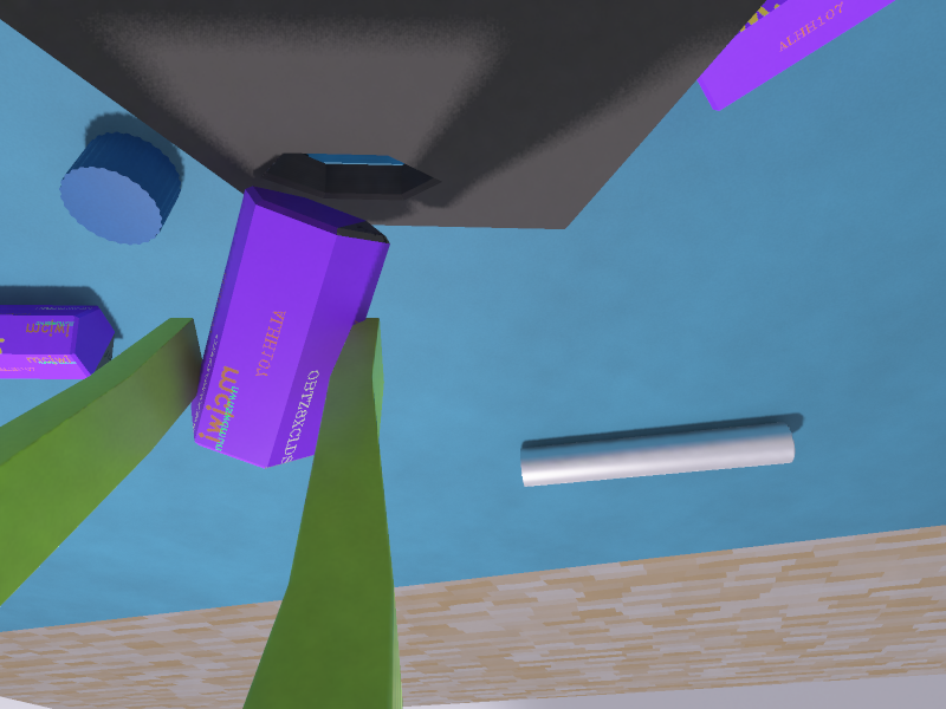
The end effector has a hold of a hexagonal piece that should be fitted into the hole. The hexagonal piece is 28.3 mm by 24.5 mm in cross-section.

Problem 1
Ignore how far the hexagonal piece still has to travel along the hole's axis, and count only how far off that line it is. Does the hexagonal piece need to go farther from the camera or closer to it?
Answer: Farther from the camera, by 4.3 mm.
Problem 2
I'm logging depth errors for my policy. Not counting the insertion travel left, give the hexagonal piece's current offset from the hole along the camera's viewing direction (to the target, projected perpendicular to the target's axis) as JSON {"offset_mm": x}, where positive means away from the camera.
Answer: {"offset_mm": -4.3}
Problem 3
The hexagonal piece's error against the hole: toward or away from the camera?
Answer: Toward
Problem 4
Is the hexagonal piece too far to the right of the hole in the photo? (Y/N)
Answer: N
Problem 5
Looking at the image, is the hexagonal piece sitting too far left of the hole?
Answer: Yes
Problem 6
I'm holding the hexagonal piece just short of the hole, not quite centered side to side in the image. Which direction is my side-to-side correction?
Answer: Rightward.
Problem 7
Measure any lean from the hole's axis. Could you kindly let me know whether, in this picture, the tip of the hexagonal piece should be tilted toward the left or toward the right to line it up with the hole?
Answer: The tip should be tilted toward the left.
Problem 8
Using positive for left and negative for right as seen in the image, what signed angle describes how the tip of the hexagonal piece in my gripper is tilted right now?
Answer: -15°
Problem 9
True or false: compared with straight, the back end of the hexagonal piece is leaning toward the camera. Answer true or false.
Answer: false
